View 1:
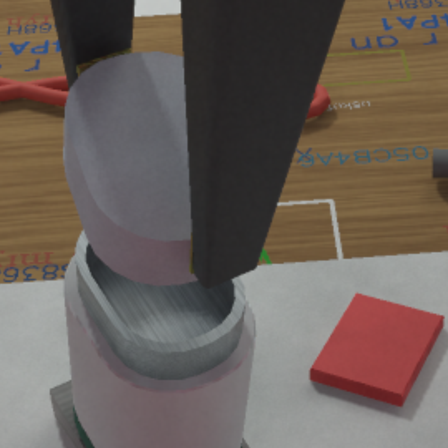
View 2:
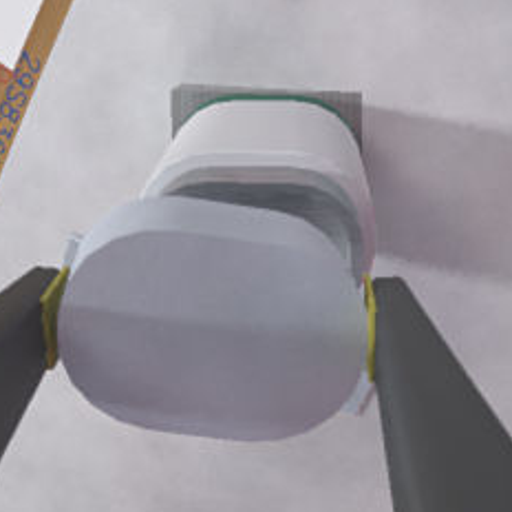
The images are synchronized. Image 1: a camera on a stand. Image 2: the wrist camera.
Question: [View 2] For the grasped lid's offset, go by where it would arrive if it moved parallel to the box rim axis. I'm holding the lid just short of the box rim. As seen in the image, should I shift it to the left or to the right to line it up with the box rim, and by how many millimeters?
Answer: To the right, 6.6 mm
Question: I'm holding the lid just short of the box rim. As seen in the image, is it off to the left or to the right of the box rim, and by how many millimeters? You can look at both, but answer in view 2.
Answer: To the left, 6.6 mm
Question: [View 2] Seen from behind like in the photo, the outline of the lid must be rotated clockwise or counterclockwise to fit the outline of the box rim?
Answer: counterclockwise
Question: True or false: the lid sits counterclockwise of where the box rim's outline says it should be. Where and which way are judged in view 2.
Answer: False.
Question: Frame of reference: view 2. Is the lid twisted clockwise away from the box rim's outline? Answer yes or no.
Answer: Yes
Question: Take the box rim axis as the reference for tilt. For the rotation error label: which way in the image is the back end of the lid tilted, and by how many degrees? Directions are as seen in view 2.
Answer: Right, 7°
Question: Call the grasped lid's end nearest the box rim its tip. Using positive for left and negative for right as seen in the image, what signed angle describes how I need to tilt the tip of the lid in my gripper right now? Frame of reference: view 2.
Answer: -7°
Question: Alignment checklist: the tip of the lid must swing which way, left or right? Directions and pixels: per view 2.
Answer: right
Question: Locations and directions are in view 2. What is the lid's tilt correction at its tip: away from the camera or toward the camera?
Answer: The tip needs 2° toward the camera.
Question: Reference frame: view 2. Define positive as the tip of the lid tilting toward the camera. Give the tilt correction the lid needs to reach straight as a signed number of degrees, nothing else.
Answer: 2
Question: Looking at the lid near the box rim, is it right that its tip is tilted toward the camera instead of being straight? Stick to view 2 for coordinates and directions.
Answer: No
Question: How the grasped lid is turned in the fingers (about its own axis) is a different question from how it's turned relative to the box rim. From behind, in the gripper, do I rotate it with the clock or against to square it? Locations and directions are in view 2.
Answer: against
